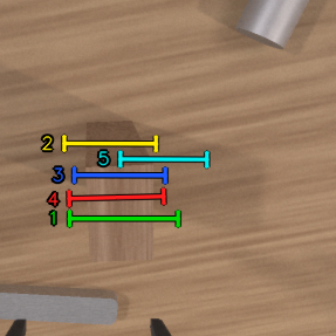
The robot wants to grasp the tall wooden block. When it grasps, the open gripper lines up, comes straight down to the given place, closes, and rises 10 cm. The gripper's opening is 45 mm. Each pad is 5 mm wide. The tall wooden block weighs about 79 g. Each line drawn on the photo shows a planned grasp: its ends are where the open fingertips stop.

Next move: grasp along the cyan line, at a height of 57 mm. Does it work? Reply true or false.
false
